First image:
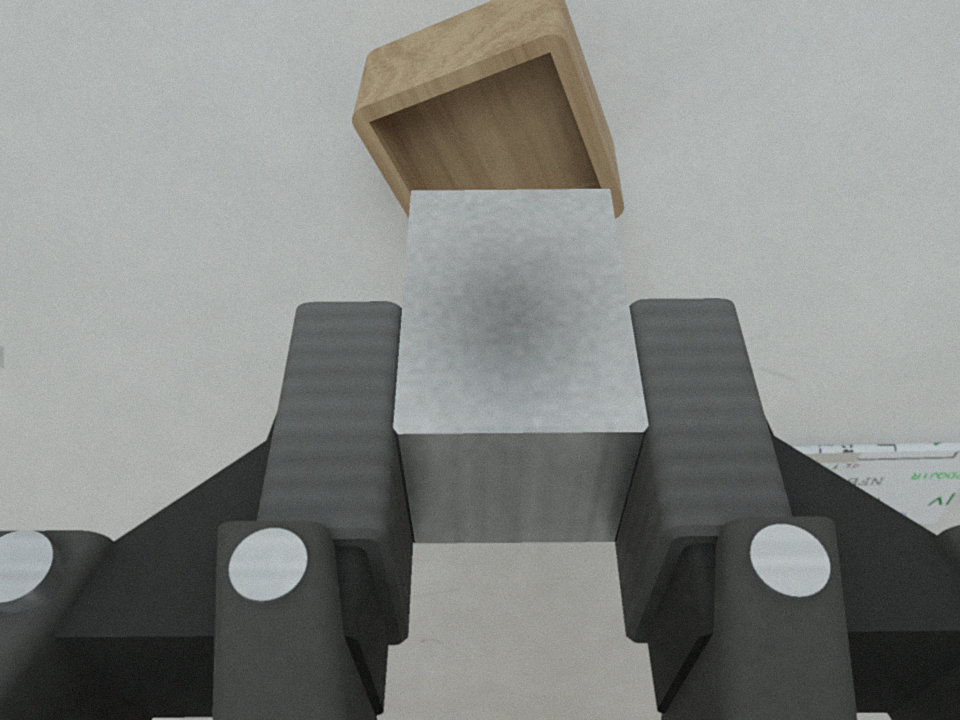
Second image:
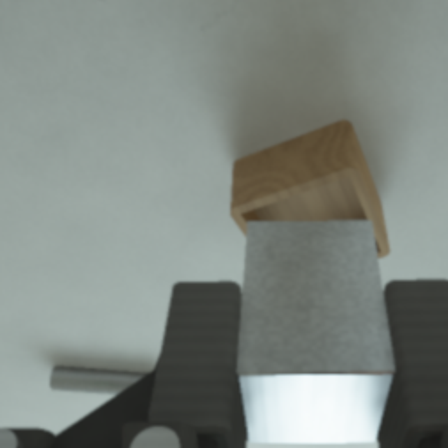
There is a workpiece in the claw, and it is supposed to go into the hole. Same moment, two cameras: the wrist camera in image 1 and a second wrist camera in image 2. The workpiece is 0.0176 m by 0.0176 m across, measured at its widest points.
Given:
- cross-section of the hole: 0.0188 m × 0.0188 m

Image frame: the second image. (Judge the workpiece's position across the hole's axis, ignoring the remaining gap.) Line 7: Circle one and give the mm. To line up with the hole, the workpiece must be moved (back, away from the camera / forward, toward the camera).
Back, away from the camera, 3.9 mm
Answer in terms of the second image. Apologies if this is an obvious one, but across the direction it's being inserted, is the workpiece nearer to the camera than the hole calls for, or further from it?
nearer
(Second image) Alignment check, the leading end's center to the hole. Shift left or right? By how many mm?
1.2 mm right
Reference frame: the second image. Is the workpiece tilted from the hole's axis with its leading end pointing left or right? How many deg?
1° right
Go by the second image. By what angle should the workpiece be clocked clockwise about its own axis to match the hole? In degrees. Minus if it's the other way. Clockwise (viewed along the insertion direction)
-22
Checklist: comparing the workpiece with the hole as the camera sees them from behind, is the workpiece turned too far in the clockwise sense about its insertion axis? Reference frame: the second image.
Yes
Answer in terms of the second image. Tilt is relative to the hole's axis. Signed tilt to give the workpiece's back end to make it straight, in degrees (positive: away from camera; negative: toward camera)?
+4°
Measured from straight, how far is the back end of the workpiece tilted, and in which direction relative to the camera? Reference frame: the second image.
4°, toward the camera
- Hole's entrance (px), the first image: [493, 166]
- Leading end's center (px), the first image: [508, 259]
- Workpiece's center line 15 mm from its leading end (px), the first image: [513, 381]
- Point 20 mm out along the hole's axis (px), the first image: [492, 300]
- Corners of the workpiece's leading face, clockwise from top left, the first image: [411, 188], [609, 186], [590, 318], [423, 319]
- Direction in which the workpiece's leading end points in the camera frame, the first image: [0.00, -0.78, 0.62]
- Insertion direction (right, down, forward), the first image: [0.02, -0.74, 0.68]
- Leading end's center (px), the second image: [308, 263]
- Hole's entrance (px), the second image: [314, 233]
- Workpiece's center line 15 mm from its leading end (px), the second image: [311, 341]
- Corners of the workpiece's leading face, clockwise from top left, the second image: [247, 220], [371, 219], [359, 300], [255, 301]
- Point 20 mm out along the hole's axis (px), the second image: [321, 330]
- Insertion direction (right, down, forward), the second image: [-0.03, -0.82, 0.57]
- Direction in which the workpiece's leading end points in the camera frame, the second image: [0.00, -0.78, 0.62]
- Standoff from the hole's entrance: 10.0 mm
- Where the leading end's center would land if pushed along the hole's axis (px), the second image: [305, 217]
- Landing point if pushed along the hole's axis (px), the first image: [508, 197]
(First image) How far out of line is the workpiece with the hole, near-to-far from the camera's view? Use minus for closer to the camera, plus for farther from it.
+3.8 mm
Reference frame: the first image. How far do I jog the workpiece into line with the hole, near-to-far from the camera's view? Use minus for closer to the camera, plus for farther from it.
-3.8 mm
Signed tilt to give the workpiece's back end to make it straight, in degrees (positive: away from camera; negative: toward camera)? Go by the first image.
-4°
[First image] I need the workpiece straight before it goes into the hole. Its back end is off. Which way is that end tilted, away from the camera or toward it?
Away from the camera.
